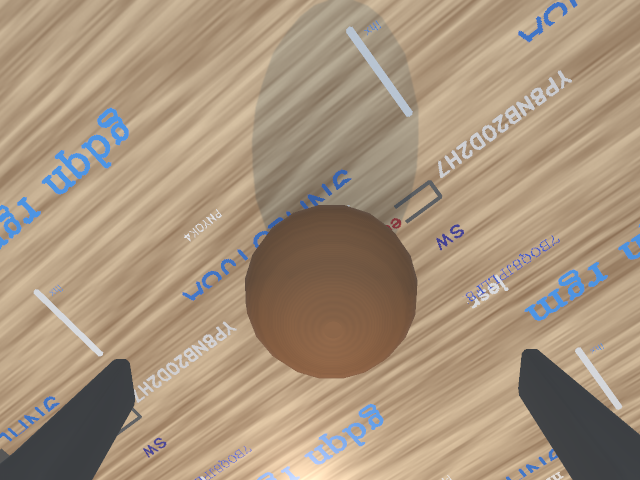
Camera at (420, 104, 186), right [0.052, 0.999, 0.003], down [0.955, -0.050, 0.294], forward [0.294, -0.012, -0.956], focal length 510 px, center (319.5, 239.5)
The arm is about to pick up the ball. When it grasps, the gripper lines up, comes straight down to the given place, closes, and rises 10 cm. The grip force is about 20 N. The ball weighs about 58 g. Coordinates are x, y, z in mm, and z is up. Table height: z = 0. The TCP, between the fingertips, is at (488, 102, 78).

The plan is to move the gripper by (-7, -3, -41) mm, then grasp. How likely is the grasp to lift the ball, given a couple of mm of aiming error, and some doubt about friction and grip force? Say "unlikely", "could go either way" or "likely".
could go either way

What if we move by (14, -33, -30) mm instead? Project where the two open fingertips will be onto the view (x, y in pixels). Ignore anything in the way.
(65, 370) and (370, 362)

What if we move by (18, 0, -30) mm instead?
(175, 378) and (479, 371)

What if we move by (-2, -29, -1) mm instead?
(15, 377) and (397, 368)

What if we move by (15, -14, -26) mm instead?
(123, 376) and (435, 369)

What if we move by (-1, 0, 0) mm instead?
(133, 378) and (520, 369)

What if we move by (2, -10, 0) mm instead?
(93, 388) and (478, 379)
